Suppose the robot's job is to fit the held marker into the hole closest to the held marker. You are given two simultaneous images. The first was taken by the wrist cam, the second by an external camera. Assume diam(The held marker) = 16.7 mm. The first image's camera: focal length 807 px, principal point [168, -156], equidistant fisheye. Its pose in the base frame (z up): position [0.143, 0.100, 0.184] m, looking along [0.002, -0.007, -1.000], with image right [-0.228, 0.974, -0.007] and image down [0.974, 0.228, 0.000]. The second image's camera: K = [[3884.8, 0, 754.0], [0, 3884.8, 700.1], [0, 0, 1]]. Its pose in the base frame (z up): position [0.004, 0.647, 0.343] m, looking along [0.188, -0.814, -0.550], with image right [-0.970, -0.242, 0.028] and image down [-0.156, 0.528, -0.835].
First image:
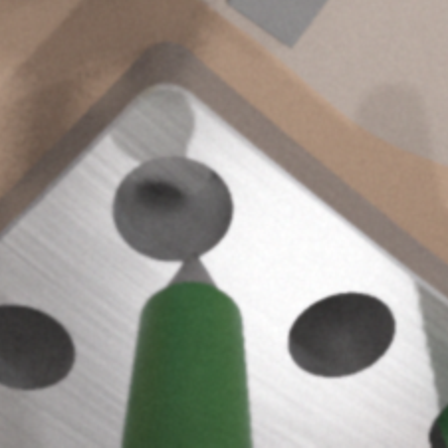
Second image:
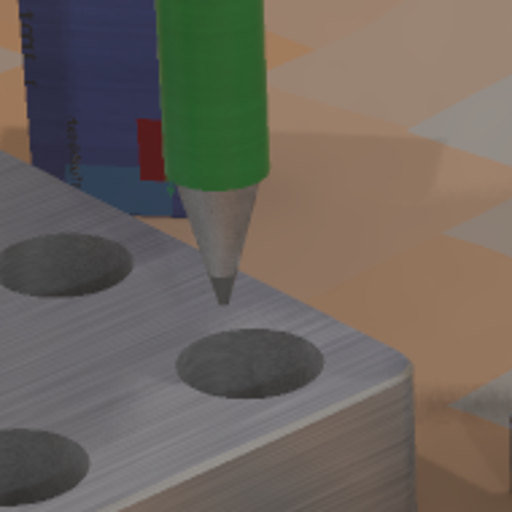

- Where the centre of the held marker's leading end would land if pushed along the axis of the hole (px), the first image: [191, 225]

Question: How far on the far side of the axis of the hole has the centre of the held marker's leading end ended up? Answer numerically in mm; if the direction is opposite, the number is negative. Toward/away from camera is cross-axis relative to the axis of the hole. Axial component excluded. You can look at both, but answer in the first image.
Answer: 3

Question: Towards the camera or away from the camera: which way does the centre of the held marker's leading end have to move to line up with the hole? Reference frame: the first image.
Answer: Towards
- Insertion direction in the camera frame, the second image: [-0.03, 0.83, 0.55]
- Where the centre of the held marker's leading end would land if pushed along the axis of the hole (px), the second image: [227, 373]
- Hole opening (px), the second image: [249, 363]
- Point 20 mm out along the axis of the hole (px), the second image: [244, 254]
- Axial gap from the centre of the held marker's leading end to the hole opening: 13 mm
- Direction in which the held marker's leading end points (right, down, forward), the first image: [0.04, 0.00, 1.00]
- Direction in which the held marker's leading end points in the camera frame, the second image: [-0.03, 0.85, 0.52]
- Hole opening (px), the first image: [173, 211]

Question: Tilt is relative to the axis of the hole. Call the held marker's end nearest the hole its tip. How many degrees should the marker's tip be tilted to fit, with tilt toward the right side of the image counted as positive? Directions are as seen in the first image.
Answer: -2°

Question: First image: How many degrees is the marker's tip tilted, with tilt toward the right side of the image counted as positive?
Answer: 2°
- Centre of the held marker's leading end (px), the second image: [223, 303]
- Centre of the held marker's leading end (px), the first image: [193, 255]
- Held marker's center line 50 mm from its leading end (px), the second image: [210, 12]
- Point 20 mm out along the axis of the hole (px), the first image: [173, 259]
